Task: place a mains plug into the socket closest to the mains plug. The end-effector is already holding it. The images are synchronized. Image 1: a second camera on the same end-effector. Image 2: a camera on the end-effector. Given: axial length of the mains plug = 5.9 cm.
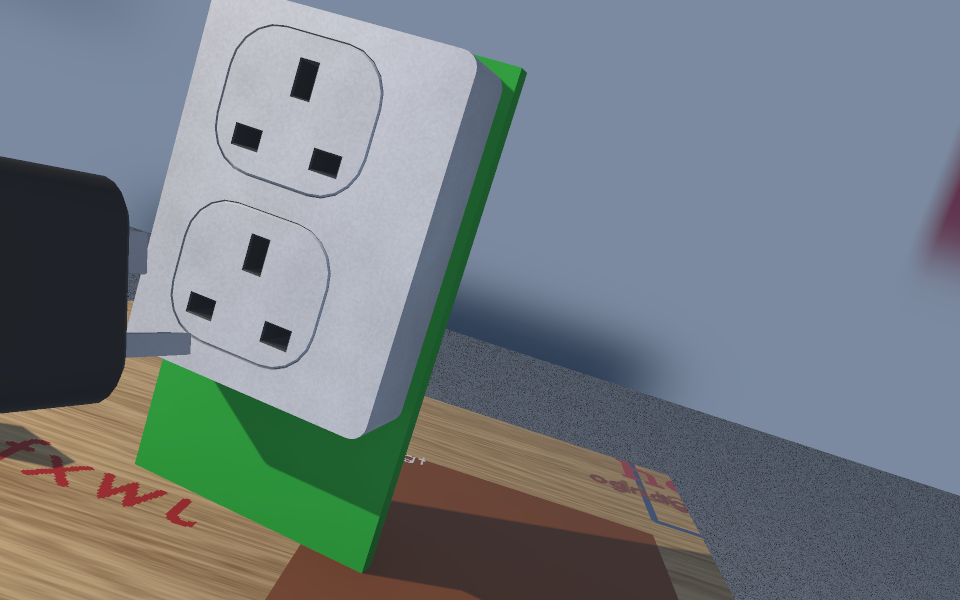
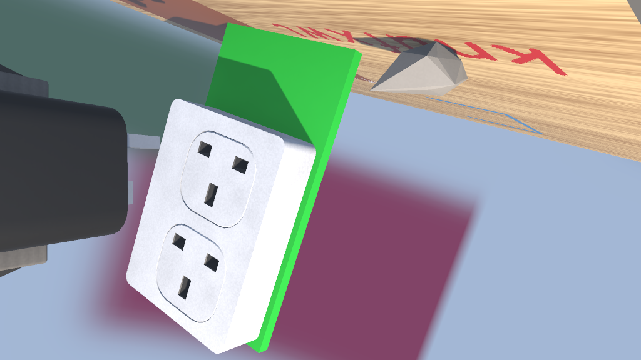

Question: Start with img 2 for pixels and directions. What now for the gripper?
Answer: Swing the mains plug's rear end 3° toward the top of the picture and 10° to the far side, pivoting on its leading end. Turn it 19° clockwise, as seen from its rear end. Move the mains plug 1.6 mm to the near side. Then push it straight in.
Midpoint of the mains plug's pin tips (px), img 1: (140, 292)
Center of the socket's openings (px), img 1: (247, 284)
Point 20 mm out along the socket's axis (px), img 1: (195, 287)
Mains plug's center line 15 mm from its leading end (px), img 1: (70, 289)
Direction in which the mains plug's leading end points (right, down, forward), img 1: [0.45, 0.02, 0.89]
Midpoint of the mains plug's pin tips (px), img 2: (129, 170)
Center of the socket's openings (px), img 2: (215, 178)
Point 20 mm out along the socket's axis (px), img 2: (176, 175)
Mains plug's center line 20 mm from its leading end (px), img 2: (77, 171)
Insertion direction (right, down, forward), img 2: [0.53, 0.05, 0.84]
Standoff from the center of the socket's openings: 39.0 mm
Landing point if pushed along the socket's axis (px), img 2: (213, 177)
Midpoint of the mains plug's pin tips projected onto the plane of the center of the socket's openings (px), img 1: (253, 286)

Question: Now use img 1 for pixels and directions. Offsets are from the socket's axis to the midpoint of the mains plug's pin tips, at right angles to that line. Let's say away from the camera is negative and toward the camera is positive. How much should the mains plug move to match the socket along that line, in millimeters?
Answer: -1.6 mm

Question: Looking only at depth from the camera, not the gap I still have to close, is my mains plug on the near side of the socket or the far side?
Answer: It's on the near side.
